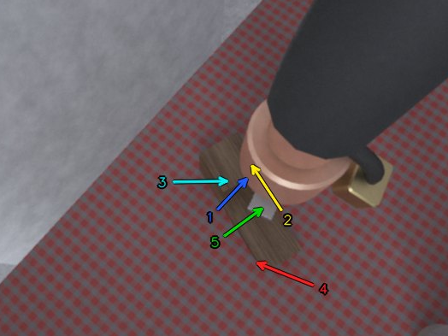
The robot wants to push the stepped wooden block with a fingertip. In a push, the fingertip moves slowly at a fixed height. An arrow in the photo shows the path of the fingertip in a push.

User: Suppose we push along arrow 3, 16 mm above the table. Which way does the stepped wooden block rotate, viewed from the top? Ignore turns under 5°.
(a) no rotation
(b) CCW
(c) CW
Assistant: c
